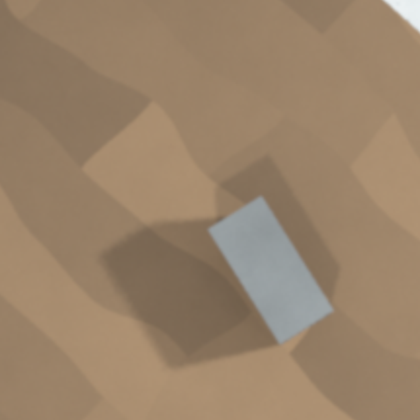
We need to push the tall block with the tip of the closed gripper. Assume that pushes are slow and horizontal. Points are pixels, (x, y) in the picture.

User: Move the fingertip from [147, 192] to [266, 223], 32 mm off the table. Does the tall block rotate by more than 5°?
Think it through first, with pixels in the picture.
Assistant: In the picture, it goes mostly right.
The center of mass is at [271, 274].
The push's line passes above the center of mass.
Pushing right, above the center of mass, turns it clockwise.
Answer: Yes.
